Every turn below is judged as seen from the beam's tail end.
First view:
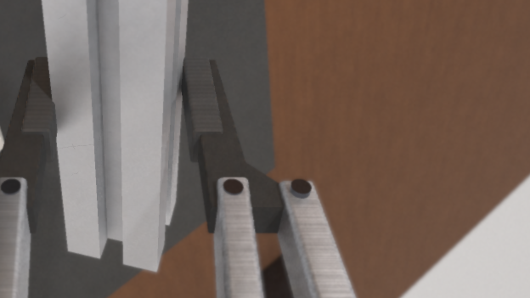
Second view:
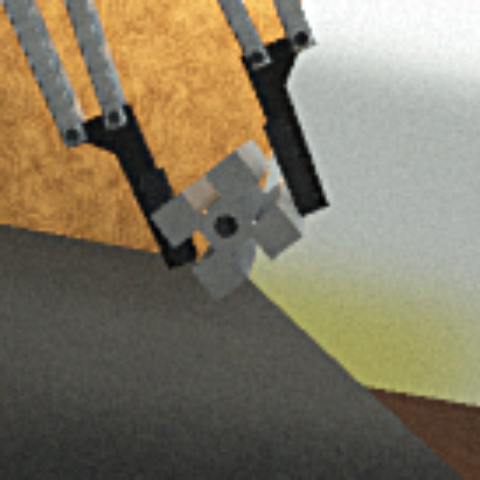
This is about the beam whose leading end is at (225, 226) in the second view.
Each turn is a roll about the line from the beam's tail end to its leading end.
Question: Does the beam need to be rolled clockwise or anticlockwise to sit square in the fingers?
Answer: anticlockwise

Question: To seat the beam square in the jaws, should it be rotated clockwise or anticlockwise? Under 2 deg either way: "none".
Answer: anticlockwise
